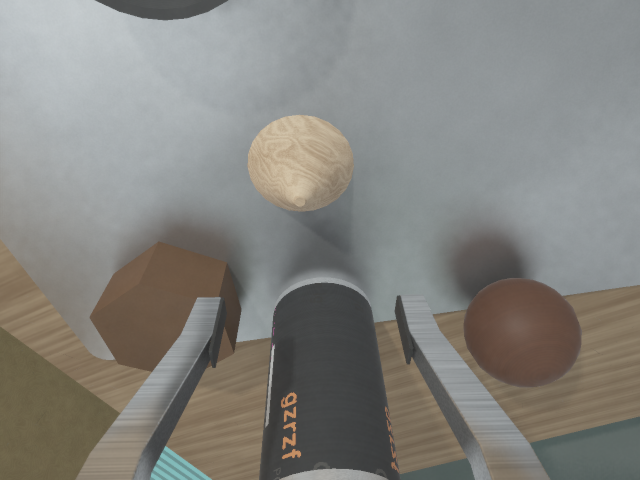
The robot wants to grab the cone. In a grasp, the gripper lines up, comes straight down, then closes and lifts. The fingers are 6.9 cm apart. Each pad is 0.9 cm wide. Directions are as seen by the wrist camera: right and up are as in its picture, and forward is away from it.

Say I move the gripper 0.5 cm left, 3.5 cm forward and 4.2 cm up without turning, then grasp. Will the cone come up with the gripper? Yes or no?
No
